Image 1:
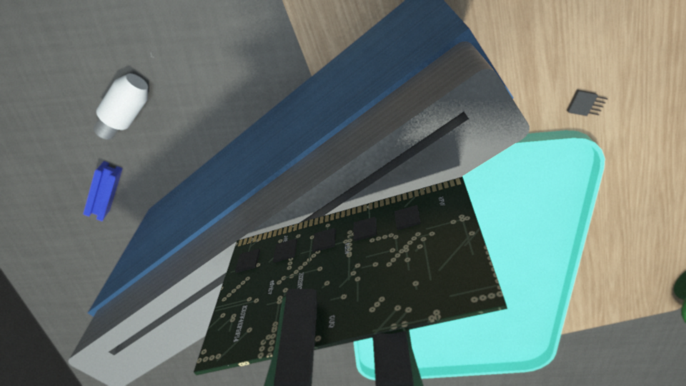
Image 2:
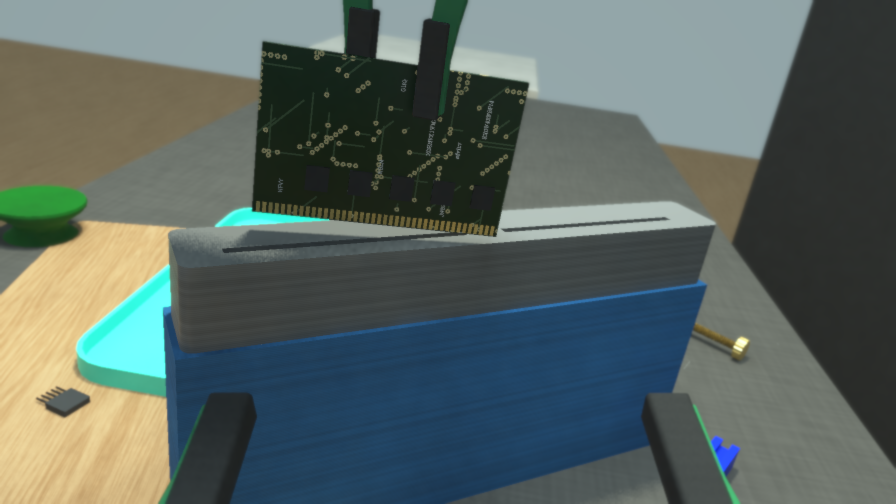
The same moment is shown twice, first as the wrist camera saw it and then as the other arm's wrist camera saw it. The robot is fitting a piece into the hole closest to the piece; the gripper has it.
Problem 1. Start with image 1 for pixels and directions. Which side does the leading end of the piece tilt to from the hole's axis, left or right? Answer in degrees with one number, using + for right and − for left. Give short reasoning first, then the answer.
Leading end at (343, 211)
50 mm back along its center line: (338, 328)
If it were straight, that would be at (345, 326)
The difference has a component of 6.7 px left
At about 3.85 px/mm, that's 6.7 / 3.85 = 1.7 mm
Its tail end leans asin(1.7 / 50) = 2° that way, so its leading end points right
Answer: 2
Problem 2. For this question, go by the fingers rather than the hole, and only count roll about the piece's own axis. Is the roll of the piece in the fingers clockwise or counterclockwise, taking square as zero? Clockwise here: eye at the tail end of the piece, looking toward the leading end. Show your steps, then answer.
Across its leading end, its midline runs from (242, 240) to (457, 179)
Square in the fingers, that would run from (230, 209) to (458, 213)
So it's rolled about 21° counterclockwise
Answer: counterclockwise
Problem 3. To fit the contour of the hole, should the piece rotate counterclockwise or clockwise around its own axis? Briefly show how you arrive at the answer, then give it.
Across its leading end, its midline runs from (242, 240) to (457, 179)
Matched to the hole, that would run from (262, 262) to (442, 150)
So it's rolled about 18° clockwise
Answer: counterclockwise
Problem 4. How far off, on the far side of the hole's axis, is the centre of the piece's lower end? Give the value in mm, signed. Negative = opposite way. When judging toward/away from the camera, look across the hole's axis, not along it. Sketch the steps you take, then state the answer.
Image 1: leading end at (343, 211), hole at (359, 186)
Image 2: leading end at (378, 224), hole at (354, 241)
Let g be the gap along the axis, d the offset away from image 1's camera, and s the offset to the right in image 1
s ≈ -5.9 mm
In image 1 it looks 8.3 mm out along the axis: 0.55 g + 0.84 d + 0.03 s = 8.3
In image 2 it looks 6.5 mm out along the axis: 0.92 g + 0.39 d + 0.1 s = 6.5
Solving: g = 4.7 mm, d = 7.0 mm
Answer: 7.0
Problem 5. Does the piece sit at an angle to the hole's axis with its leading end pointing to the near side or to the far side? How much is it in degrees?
near side, 1°
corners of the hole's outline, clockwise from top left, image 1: (268, 243), (462, 111), (468, 119), (275, 248)
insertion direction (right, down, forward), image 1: [-0.01, -0.56, 0.83]
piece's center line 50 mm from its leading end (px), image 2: (399, 77)
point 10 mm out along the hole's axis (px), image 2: (357, 213)
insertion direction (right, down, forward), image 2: [-0.13, 0.91, 0.40]
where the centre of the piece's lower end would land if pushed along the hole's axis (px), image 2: (377, 237)
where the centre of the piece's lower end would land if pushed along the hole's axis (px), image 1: (343, 203)
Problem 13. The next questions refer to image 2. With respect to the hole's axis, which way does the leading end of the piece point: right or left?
left
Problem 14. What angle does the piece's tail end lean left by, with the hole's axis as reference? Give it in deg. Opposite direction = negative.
-2
